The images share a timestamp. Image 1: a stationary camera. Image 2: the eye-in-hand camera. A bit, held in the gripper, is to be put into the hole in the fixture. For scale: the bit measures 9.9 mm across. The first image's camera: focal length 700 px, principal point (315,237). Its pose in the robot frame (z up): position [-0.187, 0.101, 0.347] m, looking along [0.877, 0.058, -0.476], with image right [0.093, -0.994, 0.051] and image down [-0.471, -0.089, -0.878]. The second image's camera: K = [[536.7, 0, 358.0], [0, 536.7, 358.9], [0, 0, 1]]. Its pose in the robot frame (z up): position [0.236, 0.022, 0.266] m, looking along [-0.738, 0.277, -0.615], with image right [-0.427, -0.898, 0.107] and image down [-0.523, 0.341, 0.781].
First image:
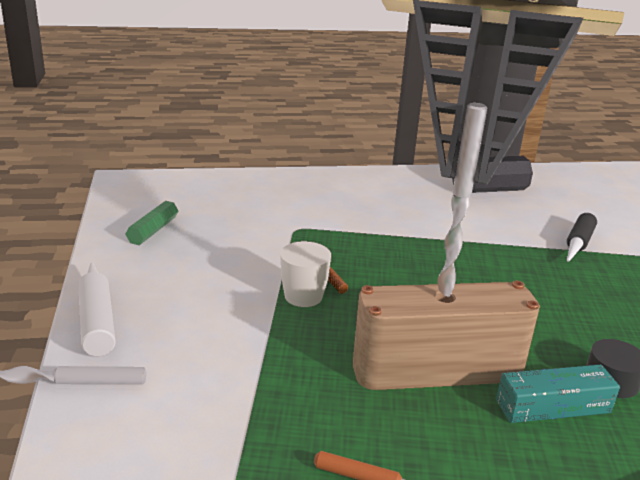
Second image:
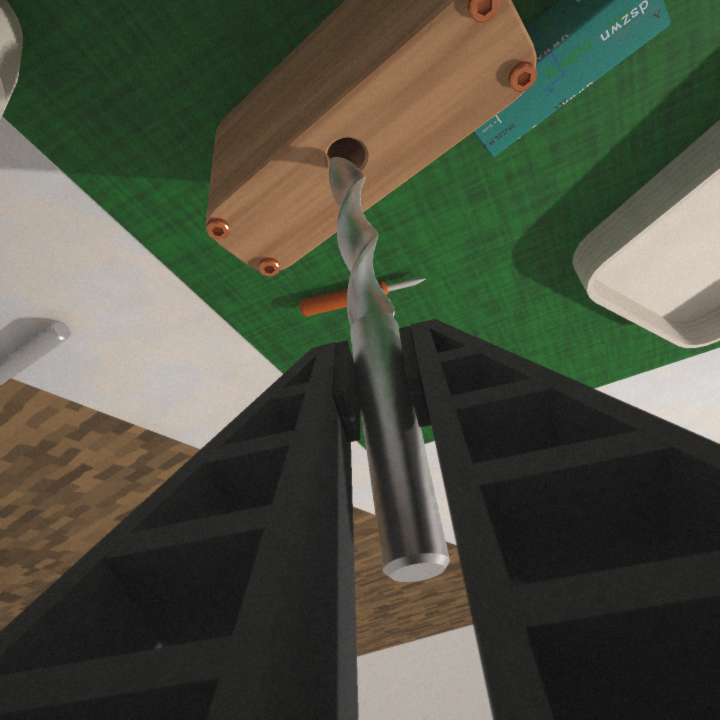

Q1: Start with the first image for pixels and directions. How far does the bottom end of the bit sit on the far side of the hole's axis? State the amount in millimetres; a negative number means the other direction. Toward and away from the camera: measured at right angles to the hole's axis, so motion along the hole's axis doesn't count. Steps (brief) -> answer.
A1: The first image: leading end at (444,292), hole at (445,296)
The second image: leading end at (345,167), hole at (346,157)
Let g be the gap along the axis, d the offset away from the first image's camera, and s the offset to the right in the first image
s ≈ -0.8 mm
In the first image it looks 2.6 mm out along the axis: 0.85 g + 0.53 d = 2.6
In the second image it looks 2.6 mm out along the axis: 0.52 g - 0.84 d - 0.13 s = 2.6
Solving: g = 3.5 mm, d = -0.8 mm
So: -0.8
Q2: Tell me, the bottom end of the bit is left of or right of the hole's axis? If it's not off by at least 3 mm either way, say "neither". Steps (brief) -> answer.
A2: Leading end at (444,292), hole at (445,296)
Gap along the axis ≈ 3.6 mm
Pushed straight in, it lands at (443,297)
Its miss has a component of 1.5 px left
Scale that way ≈ 1.78 px/mm
Offset = 1.5 / 1.78 = 0.8 mm
So: neither
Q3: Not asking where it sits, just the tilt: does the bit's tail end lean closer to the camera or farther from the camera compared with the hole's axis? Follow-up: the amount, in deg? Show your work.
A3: Leading end at (444,292)
50 mm back along its center line: (458,212)
If it were straight, that would be at (457,213)
The difference has a component of 0.9 px farther from the camera
At about 0.8 px/mm, that's 0.9 / 0.8 = 1.1 mm
Its tail end leans asin(1.1 / 50) = 1° that way, so its leading end points closer to the camera
So: 1° farther
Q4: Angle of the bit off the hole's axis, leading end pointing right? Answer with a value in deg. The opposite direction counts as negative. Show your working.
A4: Leading end at (444,292)
50 mm back along its center line: (458,212)
If it were straight, that would be at (457,213)
The difference has a component of 1.0 px right
At about 1.9 px/mm, that's 1.0 / 1.9 = 0.5 mm
Its tail end leans asin(0.5 / 50) = 1° that way, so its leading end points left
So: -1
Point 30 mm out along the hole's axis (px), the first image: (452,251)
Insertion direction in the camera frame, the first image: [-0.05, 0.88, 0.48]
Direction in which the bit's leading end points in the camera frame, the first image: [-0.07, 0.89, 0.46]
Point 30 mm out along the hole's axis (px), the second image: (357,225)
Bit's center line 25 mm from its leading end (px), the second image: (355,222)
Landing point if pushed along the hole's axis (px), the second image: (344,160)
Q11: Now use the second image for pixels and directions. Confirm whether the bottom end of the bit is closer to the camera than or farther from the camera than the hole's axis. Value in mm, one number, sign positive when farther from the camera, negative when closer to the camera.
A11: 0.8
